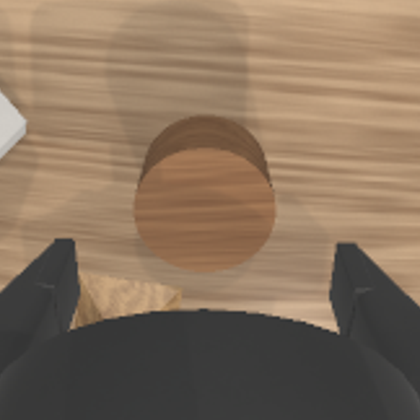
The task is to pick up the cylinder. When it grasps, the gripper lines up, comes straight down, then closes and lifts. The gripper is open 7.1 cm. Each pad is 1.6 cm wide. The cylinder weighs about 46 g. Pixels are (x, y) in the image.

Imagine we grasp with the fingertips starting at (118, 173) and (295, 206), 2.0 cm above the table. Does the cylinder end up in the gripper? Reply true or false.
true
